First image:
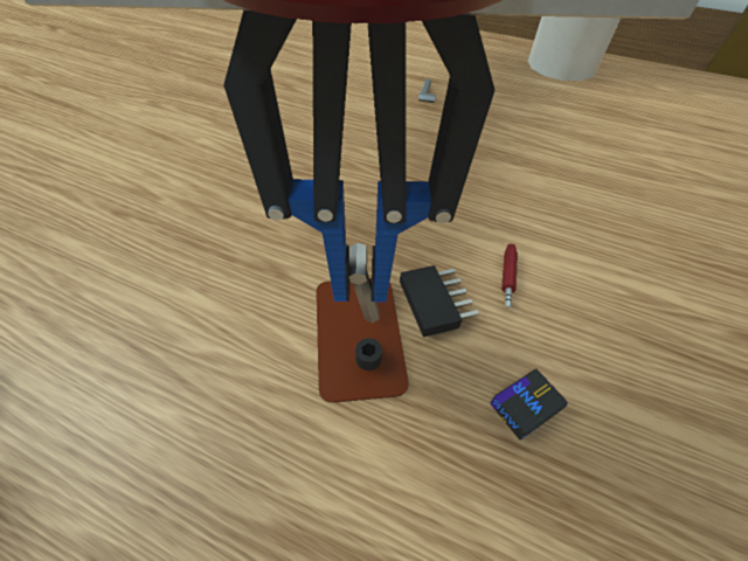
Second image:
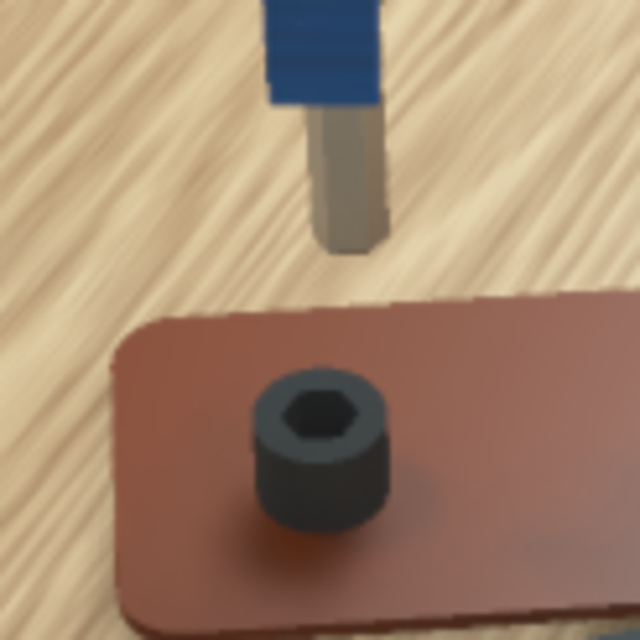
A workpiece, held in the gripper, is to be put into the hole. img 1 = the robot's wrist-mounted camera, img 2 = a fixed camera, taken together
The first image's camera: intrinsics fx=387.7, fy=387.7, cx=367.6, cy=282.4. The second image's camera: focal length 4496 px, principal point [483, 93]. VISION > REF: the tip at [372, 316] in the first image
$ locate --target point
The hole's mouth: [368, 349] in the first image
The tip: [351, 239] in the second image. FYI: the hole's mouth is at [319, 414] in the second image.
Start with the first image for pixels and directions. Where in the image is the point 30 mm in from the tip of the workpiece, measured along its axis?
[360, 277]
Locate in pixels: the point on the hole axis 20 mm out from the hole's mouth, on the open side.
[369, 329]
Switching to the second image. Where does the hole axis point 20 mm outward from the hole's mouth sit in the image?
[312, 265]
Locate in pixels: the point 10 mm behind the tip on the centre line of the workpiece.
[346, 149]
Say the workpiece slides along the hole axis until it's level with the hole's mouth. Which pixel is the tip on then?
[358, 423]
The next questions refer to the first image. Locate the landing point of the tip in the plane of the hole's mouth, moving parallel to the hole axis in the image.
[371, 343]
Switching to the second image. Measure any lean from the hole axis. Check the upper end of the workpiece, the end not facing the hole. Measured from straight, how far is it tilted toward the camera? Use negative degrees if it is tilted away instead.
-11°
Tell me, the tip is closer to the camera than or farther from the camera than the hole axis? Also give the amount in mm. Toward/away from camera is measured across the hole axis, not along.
Closer, 1.6 mm
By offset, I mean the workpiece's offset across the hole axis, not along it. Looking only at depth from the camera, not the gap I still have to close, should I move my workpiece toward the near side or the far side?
Toward the far side.
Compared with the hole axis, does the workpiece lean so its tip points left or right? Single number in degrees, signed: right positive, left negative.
0
